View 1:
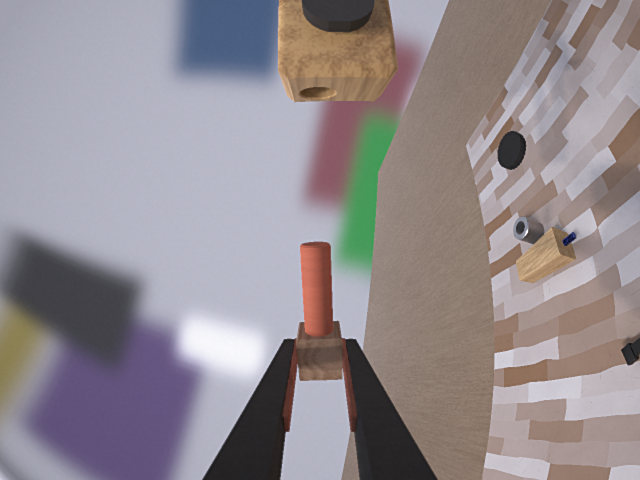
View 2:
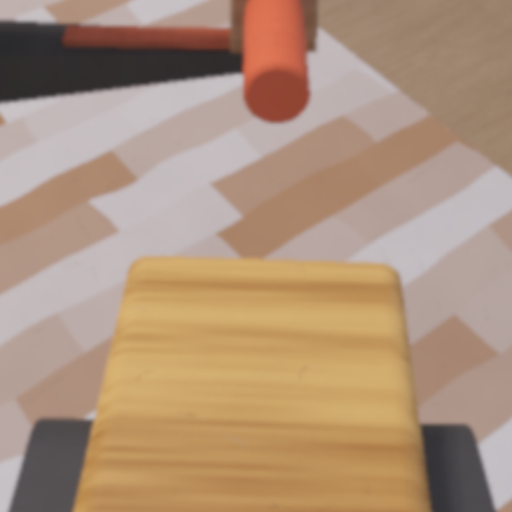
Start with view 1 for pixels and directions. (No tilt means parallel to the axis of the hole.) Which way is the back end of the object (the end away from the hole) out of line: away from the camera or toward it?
Toward it
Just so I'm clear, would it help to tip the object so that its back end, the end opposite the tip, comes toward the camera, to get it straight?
No
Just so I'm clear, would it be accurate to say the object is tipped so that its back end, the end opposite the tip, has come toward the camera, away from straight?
Yes
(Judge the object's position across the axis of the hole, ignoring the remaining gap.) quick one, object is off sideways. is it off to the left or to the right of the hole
to the left
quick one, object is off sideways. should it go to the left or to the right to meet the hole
to the right
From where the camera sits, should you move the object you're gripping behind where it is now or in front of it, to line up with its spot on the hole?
Behind
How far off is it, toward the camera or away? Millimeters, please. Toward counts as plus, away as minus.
+2.1 mm
